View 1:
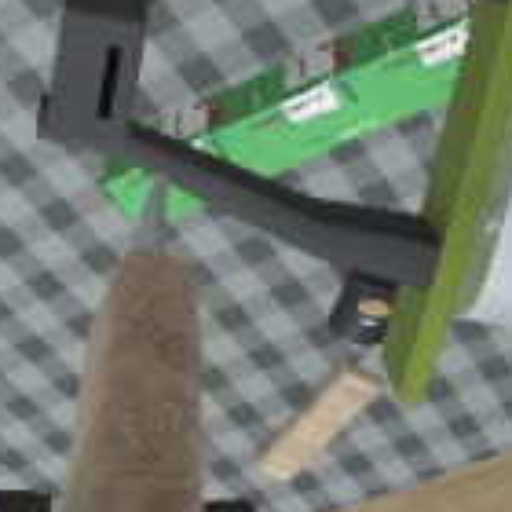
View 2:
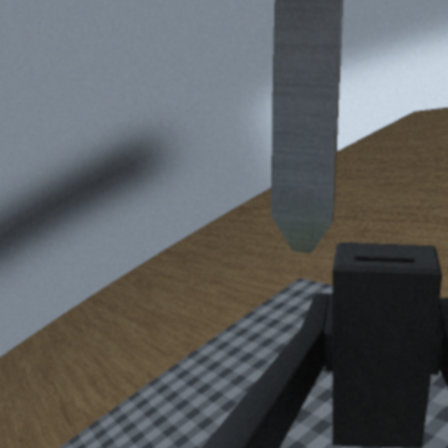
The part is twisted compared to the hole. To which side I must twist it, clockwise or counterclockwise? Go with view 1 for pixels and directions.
Counterclockwise
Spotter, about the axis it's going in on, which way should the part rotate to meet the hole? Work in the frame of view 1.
Counterclockwise
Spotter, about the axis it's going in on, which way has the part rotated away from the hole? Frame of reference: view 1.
Clockwise
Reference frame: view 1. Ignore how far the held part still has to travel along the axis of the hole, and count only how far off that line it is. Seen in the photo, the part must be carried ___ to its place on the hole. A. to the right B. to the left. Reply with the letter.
B
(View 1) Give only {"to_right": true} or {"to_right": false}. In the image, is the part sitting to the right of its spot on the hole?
{"to_right": true}
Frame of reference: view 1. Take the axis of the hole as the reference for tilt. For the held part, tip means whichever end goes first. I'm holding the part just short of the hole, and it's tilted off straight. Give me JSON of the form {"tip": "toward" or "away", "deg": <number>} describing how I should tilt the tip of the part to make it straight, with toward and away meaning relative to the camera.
{"tip": "toward", "deg": 2}
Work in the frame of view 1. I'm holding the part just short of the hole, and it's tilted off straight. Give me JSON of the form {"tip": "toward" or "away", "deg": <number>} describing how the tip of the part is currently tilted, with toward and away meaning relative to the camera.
{"tip": "away", "deg": 2}
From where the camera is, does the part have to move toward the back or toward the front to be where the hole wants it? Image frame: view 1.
front
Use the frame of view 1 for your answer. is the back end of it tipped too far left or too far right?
left
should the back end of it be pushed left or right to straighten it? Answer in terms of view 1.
right
